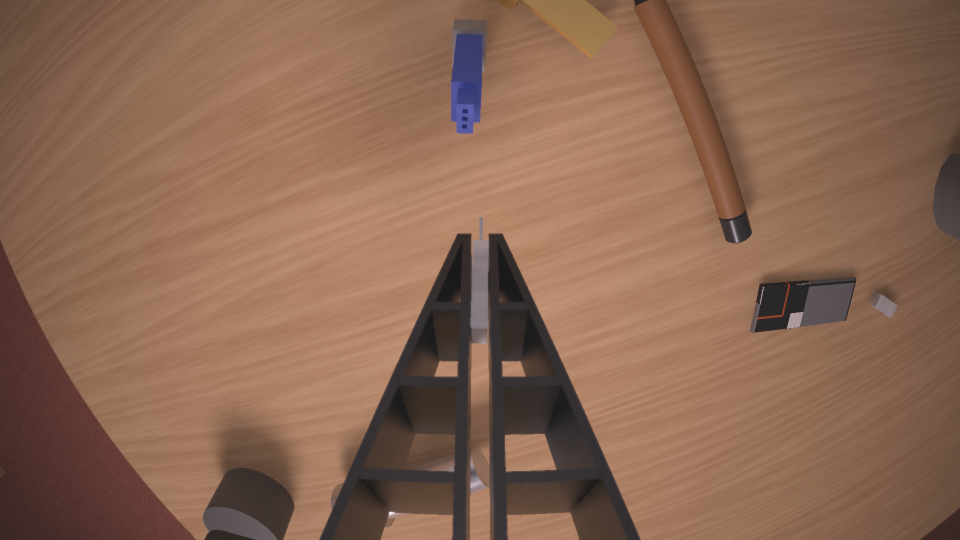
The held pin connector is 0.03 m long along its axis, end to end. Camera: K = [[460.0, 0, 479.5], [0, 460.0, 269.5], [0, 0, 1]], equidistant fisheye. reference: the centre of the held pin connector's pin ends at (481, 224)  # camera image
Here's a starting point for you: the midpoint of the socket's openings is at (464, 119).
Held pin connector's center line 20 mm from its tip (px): (479, 295)
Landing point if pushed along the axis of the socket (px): (481, 153)
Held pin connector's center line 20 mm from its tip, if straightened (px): (480, 290)
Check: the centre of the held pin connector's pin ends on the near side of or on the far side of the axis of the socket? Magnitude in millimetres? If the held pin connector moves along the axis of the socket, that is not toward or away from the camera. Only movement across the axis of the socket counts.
Far side, 12.0 mm
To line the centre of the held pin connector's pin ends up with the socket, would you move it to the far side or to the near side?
Near side
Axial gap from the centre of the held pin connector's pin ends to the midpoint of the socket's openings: 28.4 mm
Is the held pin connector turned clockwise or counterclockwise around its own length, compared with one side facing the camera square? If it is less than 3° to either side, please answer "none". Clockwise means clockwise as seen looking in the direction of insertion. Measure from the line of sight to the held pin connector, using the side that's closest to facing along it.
none
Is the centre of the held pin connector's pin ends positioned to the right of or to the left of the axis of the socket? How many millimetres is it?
Right, 5.0 mm
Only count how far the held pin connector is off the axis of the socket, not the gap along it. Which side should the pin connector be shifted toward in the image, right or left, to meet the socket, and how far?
Left, 5.0 mm
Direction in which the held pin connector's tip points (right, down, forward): [0.02, -0.85, 0.53]
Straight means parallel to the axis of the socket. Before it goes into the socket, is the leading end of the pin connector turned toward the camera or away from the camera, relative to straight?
toward
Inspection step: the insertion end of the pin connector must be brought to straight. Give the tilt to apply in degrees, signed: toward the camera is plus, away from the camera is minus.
-5°
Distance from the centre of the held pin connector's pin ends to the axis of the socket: 13.0 mm
